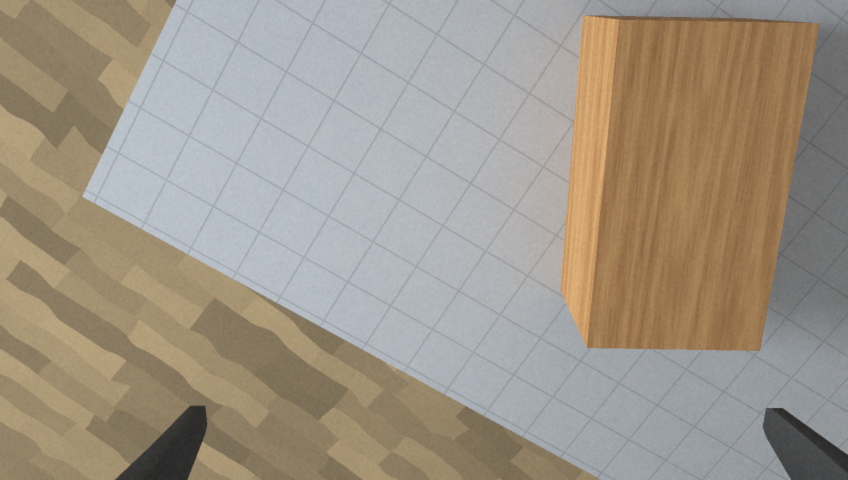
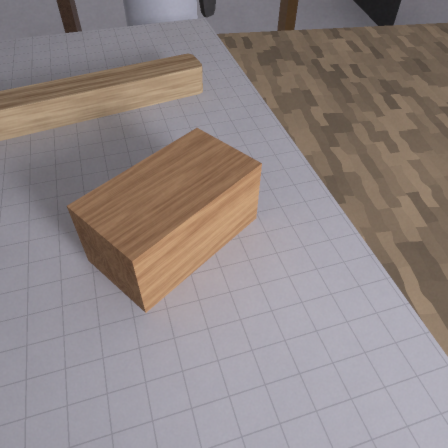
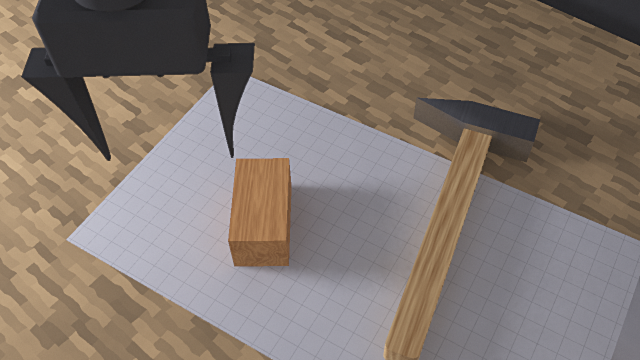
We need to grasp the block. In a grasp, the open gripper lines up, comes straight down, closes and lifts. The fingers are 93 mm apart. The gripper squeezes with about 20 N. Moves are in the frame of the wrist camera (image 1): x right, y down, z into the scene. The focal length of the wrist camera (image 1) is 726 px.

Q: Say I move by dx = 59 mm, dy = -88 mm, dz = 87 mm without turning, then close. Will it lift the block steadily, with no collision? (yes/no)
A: yes

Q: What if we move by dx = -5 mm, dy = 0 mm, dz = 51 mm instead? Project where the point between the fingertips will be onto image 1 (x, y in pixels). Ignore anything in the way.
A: [446, 363]

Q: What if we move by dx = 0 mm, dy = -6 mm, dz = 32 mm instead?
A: [472, 351]
